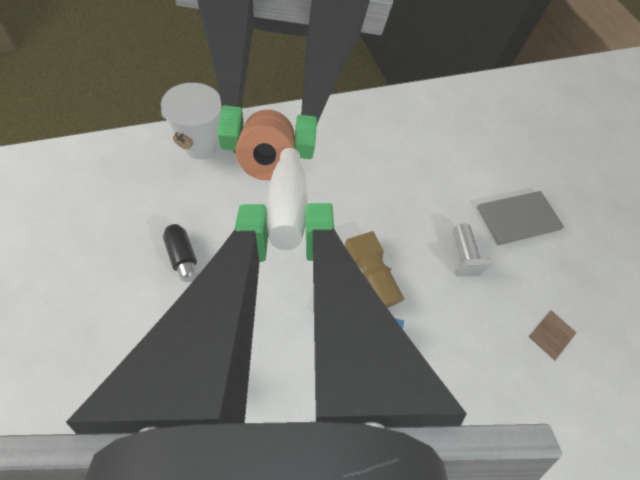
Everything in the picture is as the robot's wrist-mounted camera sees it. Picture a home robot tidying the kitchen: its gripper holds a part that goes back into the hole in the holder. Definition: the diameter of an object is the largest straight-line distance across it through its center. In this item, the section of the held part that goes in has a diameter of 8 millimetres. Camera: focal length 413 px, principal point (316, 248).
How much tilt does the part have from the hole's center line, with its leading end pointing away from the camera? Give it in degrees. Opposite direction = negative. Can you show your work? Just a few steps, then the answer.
If it were straight, the part would be seen about 22° from end-on
It's seen about 29° from end-on
Its rear end leans 29 - 22 = 7° farther from the camera, so its leading end points closer to the camera
=> -7
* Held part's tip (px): (290, 156)
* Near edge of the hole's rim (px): (266, 143)
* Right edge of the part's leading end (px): (299, 157)
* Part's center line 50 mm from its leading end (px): (285, 236)
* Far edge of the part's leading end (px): (288, 164)
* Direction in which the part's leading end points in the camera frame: [-0.02, -0.67, 0.75]
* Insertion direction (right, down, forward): [-0.03, -0.56, 0.83]
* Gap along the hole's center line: 0.6 mm
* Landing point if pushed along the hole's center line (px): (290, 155)
